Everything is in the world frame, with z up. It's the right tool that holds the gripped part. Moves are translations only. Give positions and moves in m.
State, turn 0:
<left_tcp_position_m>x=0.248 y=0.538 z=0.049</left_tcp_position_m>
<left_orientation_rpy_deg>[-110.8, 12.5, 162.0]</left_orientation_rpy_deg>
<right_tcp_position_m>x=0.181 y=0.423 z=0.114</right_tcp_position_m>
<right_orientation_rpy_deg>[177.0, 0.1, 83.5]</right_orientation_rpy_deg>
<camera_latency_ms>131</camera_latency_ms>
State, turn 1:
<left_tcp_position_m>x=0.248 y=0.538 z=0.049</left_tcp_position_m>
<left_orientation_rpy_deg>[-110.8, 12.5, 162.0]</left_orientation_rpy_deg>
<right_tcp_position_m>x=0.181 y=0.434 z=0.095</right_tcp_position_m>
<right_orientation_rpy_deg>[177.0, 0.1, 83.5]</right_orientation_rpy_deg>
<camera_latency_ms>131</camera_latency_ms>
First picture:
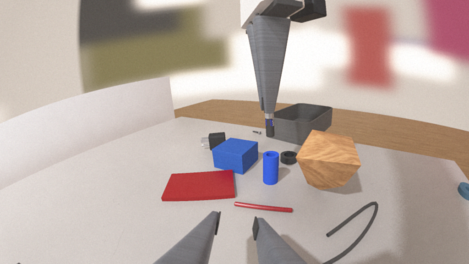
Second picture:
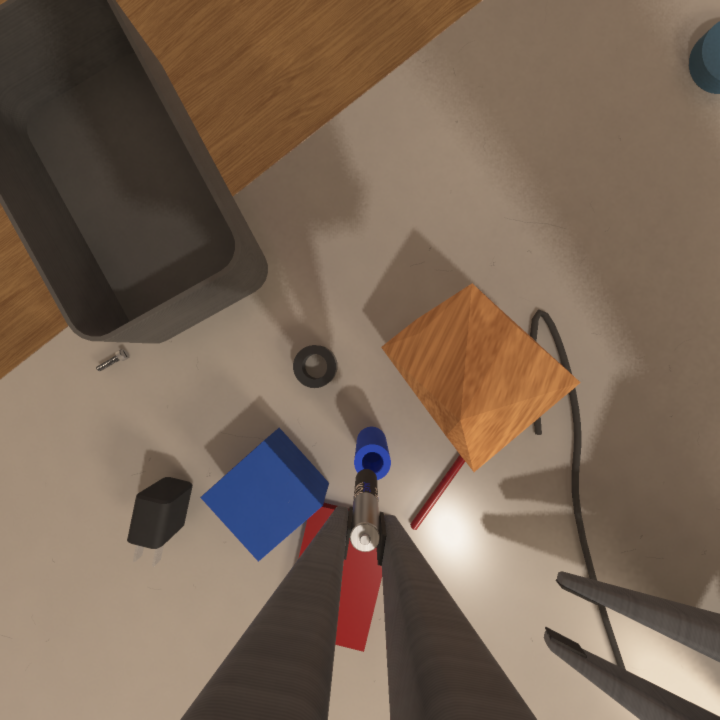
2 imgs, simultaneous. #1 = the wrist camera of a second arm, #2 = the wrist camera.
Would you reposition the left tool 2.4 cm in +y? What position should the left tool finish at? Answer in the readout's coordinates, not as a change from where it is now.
x=0.248 y=0.562 z=0.049
